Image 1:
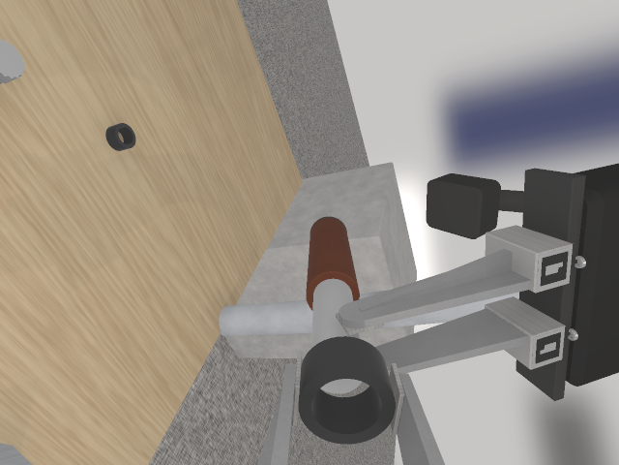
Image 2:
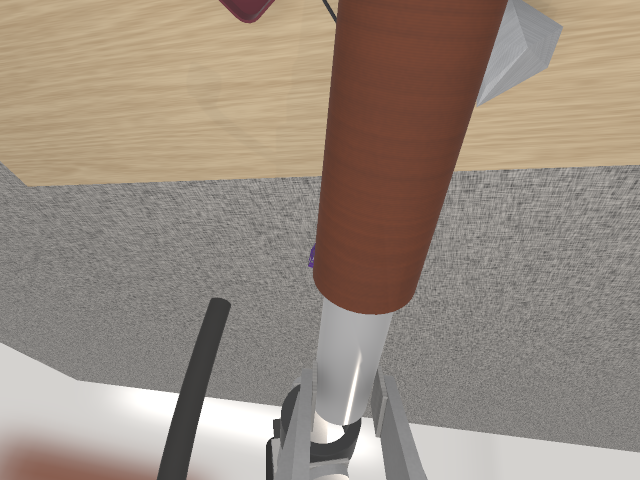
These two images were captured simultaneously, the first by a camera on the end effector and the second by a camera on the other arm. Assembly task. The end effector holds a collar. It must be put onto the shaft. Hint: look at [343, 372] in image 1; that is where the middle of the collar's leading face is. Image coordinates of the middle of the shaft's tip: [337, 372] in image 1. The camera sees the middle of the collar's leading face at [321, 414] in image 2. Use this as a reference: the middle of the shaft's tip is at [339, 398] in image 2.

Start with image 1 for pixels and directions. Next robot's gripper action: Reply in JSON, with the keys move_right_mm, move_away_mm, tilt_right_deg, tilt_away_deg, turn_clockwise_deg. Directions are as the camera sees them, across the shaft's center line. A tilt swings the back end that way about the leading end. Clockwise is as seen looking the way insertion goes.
{"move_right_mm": -1.9, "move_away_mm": 5.7, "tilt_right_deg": 0, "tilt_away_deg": 0, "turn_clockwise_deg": 0}

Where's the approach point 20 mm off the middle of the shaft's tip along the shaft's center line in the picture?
[340, 414]

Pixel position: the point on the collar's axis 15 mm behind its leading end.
[346, 405]

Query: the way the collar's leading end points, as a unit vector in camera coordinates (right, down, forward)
[0.04, -0.34, 0.94]

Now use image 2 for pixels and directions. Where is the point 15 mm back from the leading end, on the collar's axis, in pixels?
[318, 435]

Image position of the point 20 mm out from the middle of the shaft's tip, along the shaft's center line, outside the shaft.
[333, 427]

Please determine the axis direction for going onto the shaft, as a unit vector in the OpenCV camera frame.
[0.07, -0.79, -0.61]

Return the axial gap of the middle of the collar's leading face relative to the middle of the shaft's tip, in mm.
7.5 mm

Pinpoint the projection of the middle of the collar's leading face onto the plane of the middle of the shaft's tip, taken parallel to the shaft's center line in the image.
[323, 402]

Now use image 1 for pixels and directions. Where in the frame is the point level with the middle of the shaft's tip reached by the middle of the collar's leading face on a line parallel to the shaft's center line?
[342, 358]

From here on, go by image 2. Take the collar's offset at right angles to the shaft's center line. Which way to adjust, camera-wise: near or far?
Far.

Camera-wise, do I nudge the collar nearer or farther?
farther
